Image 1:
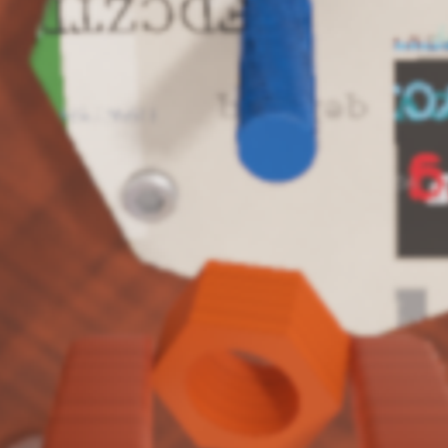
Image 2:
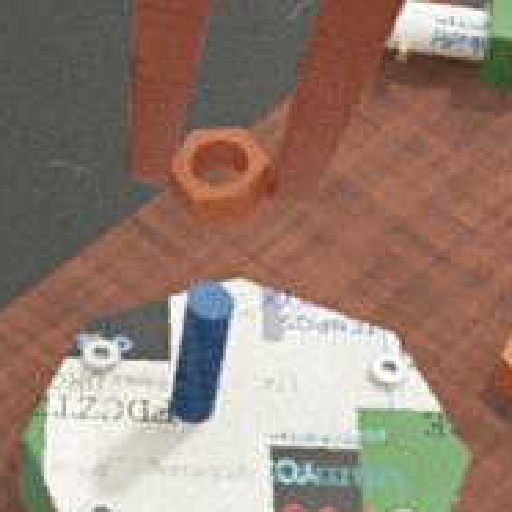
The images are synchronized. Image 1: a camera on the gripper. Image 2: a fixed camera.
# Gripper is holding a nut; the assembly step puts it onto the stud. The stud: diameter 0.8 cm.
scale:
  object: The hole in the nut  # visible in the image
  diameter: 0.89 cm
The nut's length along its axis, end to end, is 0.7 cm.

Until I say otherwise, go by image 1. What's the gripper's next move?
Tilt the nut's back end 10° right and 7° to the near side, pivoting on its leading end. Shift the nut 1.3 mm right and 0.7 mm to the far side. Then guide it straight on.
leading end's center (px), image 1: [258, 322]
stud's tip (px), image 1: [276, 150]
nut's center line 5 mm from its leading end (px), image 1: [246, 374]
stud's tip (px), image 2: [211, 299]
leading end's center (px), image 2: [221, 191]
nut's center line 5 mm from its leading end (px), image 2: [219, 170]
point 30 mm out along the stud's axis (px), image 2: [234, 165]
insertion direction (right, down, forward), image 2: [-0.07, 0.62, 0.79]
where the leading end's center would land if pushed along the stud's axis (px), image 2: [203, 296]
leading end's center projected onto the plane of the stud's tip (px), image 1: [262, 143]
